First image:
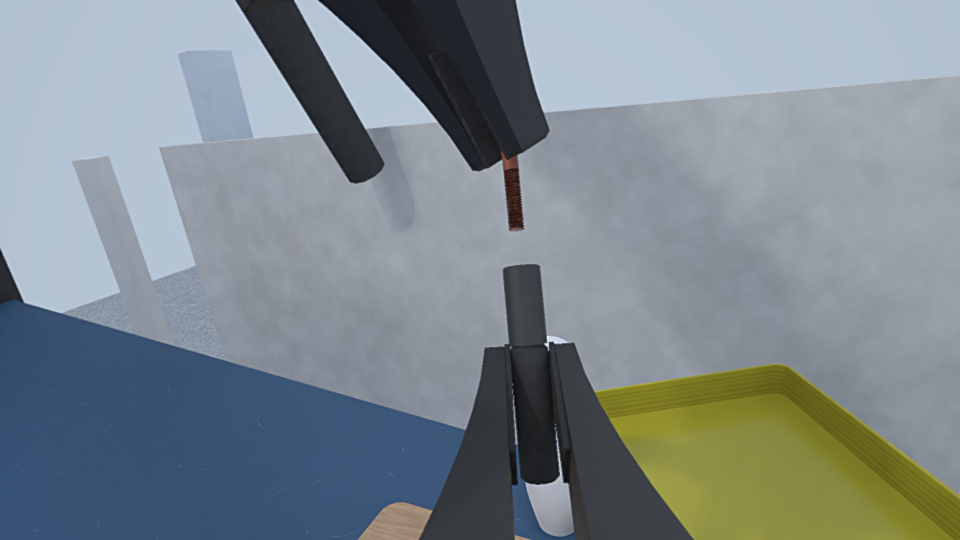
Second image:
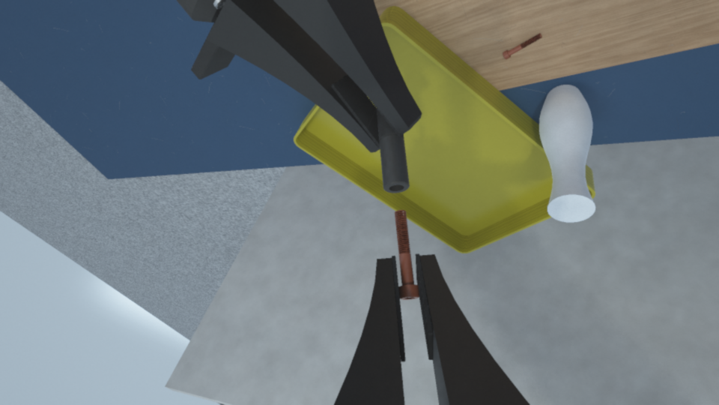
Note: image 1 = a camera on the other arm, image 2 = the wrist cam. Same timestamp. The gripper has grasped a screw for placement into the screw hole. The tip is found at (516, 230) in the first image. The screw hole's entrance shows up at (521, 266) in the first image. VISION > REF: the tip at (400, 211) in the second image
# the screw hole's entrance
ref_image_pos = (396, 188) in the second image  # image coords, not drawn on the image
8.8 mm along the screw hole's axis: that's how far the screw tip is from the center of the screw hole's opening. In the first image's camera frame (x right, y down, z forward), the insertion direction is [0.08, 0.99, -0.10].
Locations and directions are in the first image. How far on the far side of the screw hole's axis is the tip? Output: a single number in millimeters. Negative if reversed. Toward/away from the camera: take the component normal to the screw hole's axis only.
0
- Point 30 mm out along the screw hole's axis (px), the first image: (509, 143)
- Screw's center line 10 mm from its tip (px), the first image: (512, 189)
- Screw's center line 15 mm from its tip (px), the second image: (404, 255)
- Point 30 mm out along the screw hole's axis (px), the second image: (405, 275)
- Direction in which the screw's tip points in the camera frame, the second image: [-0.06, -0.92, 0.38]
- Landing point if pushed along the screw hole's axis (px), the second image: (397, 188)
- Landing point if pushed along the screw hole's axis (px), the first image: (520, 266)
